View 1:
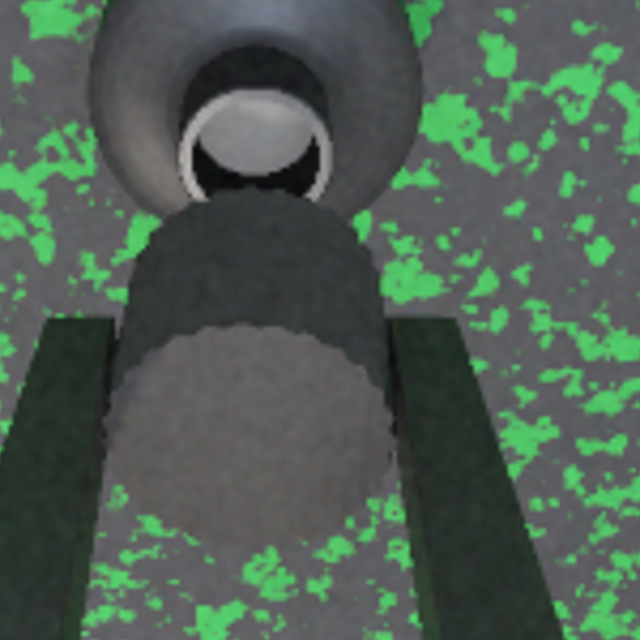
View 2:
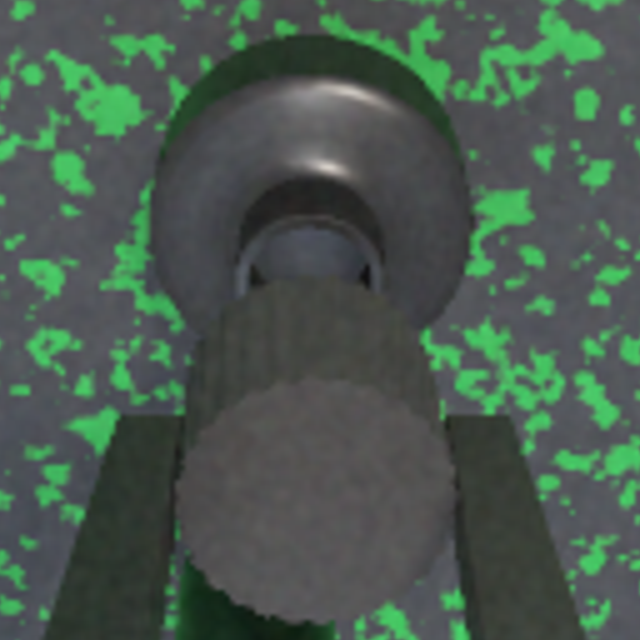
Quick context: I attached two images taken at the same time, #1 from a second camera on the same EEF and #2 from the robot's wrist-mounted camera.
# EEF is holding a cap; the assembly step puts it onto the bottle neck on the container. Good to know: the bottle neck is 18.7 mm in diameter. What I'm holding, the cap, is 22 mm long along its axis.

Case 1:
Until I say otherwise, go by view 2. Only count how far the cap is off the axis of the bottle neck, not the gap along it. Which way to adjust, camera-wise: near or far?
Far.
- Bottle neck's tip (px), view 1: (255, 160)
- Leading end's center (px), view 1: (255, 299)
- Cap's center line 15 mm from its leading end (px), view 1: (251, 391)
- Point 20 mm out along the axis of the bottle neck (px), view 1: (256, 246)
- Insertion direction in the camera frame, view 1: [0.00, -0.58, 0.82]
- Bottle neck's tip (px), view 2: (310, 286)
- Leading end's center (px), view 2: (310, 387)
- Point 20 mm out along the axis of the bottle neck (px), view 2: (309, 366)
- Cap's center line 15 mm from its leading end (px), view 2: (314, 462)
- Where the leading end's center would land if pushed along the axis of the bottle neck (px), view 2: (310, 272)
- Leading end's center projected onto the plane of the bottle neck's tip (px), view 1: (255, 174)
